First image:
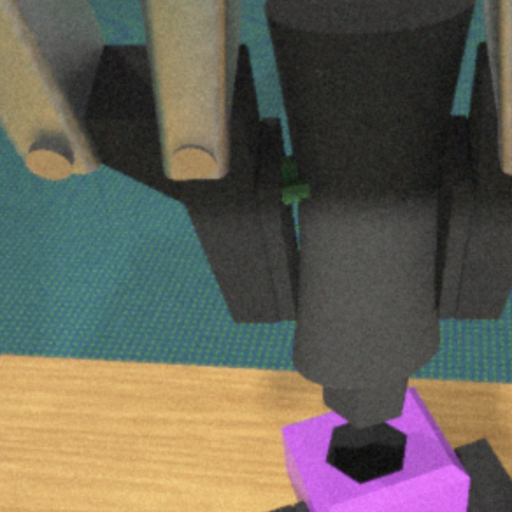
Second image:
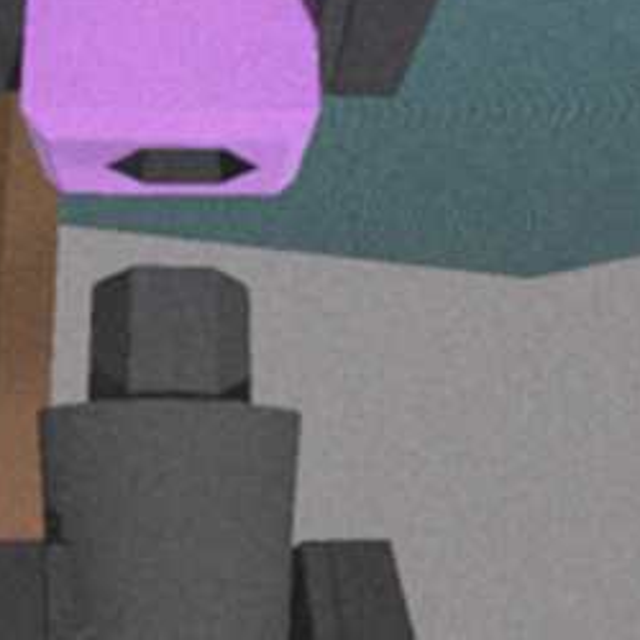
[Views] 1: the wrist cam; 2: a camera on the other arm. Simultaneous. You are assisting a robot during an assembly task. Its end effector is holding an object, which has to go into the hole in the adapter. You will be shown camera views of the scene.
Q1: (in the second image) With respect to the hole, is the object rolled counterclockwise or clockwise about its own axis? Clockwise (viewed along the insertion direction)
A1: clockwise
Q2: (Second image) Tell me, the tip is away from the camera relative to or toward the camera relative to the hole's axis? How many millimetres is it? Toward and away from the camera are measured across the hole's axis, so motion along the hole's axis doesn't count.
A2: away, 2.4 mm
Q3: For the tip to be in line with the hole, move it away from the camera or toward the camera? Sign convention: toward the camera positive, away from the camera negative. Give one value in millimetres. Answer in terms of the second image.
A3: +2.4
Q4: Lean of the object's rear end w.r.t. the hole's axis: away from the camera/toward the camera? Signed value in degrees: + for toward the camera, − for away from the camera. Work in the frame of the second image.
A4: +4
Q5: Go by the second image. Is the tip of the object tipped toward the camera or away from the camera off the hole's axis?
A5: away
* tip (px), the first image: (366, 394)
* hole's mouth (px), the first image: (366, 448)
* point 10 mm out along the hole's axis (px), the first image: (366, 409)
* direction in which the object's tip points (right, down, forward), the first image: [-0.02, 0.74, 0.67]
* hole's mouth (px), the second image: (182, 167)
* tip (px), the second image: (170, 282)
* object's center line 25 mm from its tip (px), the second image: (168, 568)
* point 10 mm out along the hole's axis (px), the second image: (182, 269)
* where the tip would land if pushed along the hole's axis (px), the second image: (171, 173)
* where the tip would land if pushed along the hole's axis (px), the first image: (367, 436)
